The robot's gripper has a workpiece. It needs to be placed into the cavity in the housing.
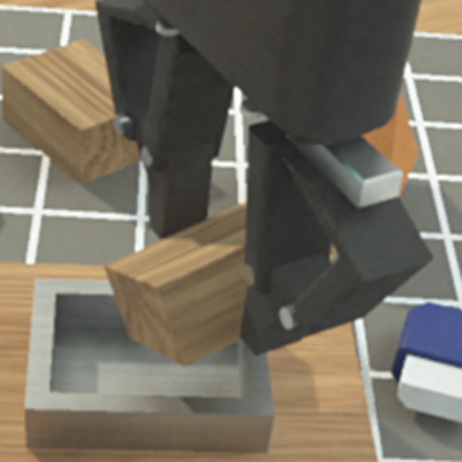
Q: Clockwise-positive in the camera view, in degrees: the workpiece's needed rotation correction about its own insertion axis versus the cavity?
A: 27°
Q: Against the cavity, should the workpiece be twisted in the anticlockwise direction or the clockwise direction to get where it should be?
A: clockwise
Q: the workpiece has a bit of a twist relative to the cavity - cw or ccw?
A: ccw
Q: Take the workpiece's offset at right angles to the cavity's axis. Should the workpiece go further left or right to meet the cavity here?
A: left
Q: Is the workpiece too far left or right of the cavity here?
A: right
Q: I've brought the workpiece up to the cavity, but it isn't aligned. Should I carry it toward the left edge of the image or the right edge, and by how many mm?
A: The left edge, 20.4 mm
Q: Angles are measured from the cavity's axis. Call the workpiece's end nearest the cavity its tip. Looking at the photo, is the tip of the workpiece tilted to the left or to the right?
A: To the right.
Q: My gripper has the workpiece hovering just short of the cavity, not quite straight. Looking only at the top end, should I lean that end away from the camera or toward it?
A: Toward the camera.
